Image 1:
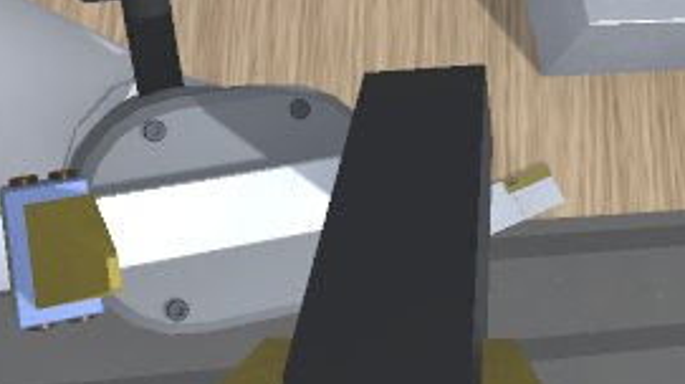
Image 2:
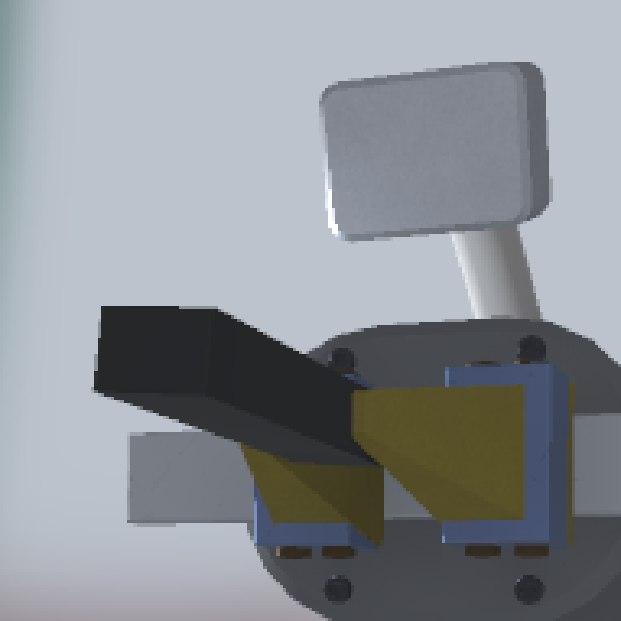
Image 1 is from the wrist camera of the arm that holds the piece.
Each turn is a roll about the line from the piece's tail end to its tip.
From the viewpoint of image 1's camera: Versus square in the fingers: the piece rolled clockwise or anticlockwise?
anticlockwise
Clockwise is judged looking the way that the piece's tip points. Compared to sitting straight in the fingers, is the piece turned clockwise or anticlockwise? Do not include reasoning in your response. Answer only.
anticlockwise
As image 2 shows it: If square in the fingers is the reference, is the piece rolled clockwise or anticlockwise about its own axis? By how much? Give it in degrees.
5° clockwise
